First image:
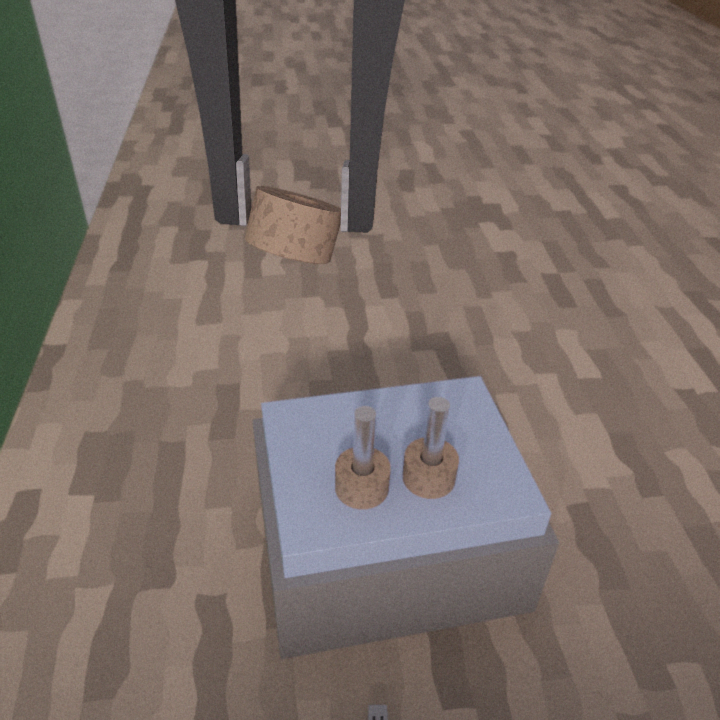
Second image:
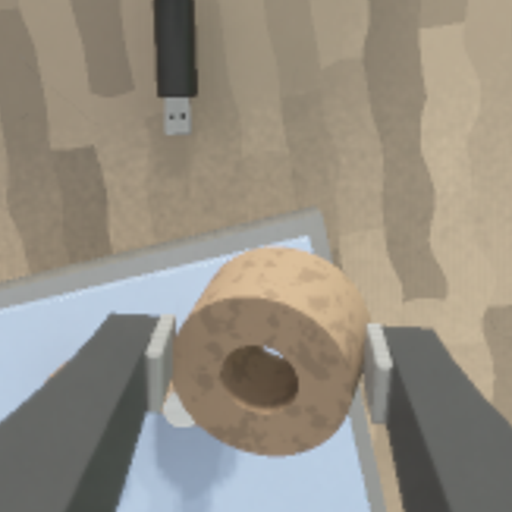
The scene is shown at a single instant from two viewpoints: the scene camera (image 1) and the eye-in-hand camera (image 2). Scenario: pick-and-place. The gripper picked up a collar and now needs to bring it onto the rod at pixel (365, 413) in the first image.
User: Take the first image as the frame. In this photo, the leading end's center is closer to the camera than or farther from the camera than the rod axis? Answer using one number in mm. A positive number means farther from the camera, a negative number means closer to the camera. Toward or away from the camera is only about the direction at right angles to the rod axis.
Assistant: -33.2

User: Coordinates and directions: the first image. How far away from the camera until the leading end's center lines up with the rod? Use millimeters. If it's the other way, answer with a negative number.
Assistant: 33.2

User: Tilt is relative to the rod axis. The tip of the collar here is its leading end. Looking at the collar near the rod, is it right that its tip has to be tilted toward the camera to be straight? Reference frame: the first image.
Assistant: No

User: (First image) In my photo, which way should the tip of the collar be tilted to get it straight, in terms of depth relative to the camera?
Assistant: Away from the camera

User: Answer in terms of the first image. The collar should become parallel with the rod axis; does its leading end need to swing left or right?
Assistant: Right

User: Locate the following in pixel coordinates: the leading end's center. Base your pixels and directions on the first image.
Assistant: (287, 250)

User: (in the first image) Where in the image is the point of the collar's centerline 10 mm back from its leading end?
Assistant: (296, 214)

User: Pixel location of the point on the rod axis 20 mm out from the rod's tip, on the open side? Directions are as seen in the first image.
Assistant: (366, 376)

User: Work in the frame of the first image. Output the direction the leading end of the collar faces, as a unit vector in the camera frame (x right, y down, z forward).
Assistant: [-0.27, 0.91, 0.30]

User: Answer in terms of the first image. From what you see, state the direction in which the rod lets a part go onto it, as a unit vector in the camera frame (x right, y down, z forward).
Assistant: [-0.03, 0.77, 0.64]

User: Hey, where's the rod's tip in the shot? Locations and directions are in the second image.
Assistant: (182, 409)

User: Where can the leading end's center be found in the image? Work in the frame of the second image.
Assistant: (285, 325)

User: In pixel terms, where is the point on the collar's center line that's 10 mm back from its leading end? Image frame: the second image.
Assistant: (267, 363)

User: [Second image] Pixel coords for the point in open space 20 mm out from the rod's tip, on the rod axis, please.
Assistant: (173, 431)

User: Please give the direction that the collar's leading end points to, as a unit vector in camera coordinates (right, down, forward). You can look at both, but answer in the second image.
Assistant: [0.27, -0.56, 0.78]

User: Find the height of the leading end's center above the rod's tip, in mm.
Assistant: 94.8

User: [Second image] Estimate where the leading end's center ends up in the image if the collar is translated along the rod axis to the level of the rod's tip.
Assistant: (282, 262)

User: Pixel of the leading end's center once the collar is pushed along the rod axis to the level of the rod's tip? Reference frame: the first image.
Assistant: (298, 478)
